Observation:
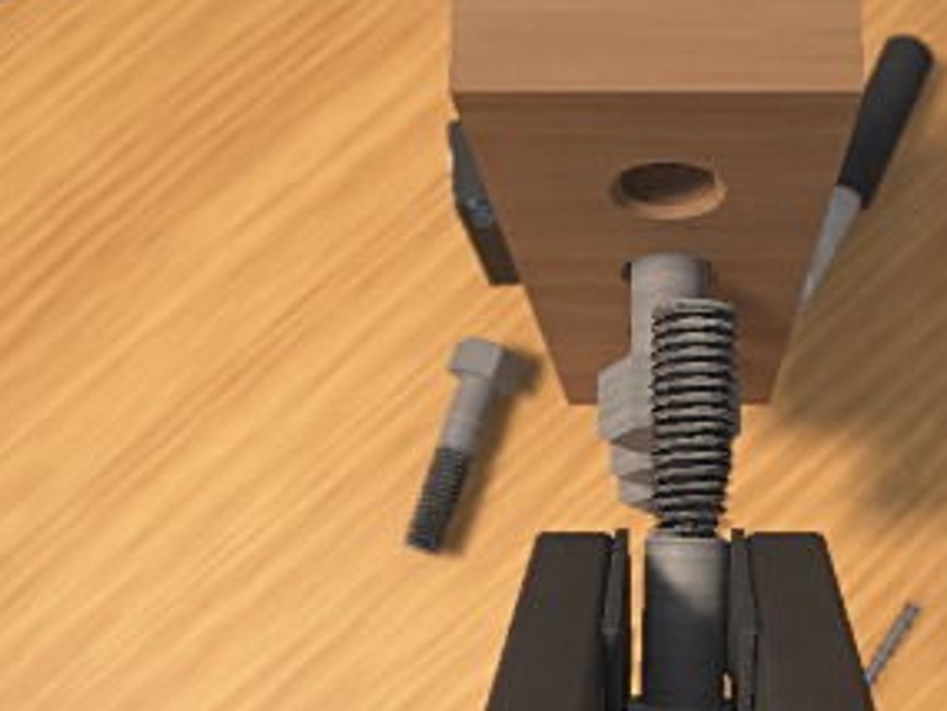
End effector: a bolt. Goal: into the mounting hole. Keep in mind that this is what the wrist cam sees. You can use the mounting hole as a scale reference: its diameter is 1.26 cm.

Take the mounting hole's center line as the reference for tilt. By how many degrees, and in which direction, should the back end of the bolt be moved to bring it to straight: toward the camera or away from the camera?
8°, toward the camera
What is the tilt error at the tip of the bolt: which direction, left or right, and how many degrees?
Right, 2°
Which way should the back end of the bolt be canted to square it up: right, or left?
It should be canted right.
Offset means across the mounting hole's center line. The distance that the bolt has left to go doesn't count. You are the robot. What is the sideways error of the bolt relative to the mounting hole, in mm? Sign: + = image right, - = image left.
+3.7 mm
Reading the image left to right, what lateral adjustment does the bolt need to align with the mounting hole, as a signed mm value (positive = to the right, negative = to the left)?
-3.7 mm
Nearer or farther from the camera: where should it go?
nearer
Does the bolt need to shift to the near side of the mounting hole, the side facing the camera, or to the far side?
near
